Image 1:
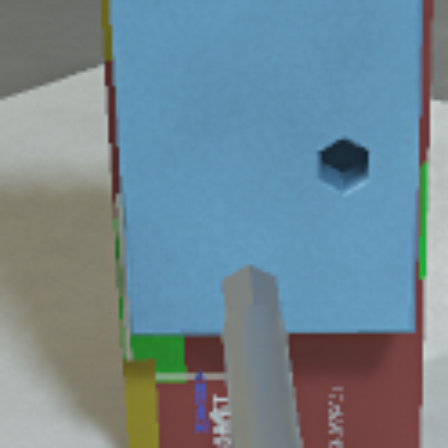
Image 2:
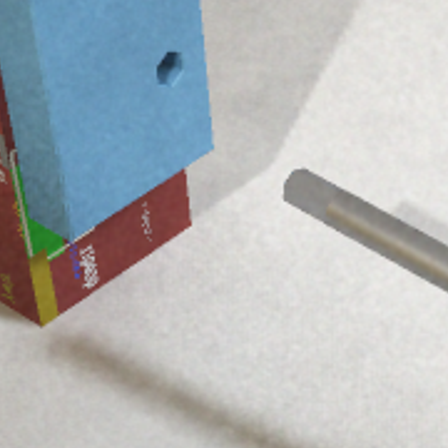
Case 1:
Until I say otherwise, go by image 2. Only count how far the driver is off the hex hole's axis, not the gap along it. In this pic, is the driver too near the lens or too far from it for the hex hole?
Too near
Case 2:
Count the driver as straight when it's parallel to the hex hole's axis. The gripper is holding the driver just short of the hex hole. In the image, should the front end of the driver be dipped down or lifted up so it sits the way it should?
down
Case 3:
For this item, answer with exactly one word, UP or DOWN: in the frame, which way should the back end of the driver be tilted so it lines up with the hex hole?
UP
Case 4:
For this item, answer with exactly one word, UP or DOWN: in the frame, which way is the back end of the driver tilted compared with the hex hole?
DOWN
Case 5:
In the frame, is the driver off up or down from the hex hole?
down
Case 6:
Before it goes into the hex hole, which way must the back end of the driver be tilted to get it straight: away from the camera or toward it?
The back end must be tilted 6° toward the camera.
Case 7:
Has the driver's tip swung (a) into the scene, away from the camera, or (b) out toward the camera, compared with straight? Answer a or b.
b
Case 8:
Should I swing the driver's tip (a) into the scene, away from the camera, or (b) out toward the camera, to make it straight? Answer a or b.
a
